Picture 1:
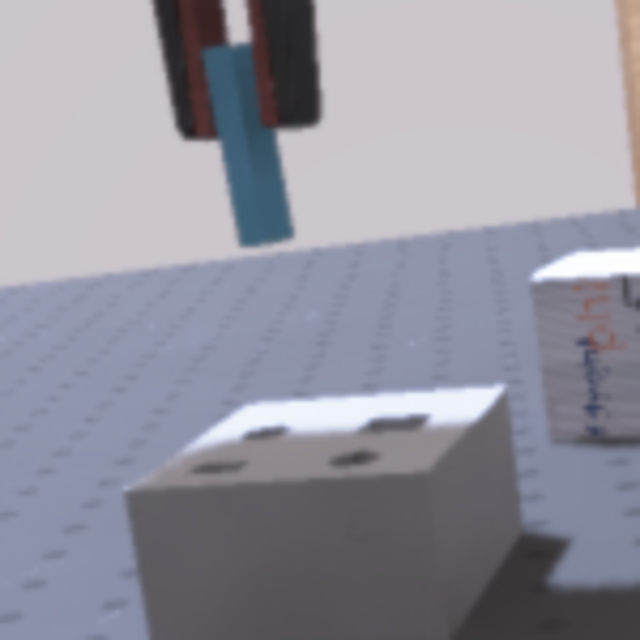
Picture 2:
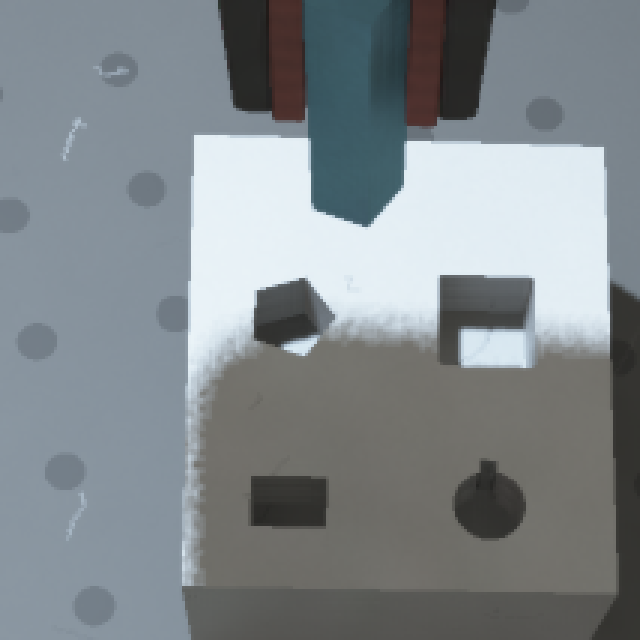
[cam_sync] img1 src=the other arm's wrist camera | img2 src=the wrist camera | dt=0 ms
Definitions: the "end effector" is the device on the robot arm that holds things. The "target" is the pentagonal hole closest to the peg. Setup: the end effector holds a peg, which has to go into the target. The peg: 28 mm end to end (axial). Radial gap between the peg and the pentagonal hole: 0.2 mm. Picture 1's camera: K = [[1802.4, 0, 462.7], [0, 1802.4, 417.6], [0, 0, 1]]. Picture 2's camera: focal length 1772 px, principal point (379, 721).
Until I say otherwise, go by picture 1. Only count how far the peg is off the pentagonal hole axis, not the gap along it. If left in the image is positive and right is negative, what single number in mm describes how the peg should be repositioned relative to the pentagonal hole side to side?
+4.3 mm

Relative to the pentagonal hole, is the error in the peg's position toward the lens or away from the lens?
Toward the lens

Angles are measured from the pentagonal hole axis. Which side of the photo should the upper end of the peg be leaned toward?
The right.

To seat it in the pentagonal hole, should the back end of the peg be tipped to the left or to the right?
right

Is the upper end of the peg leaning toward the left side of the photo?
Yes
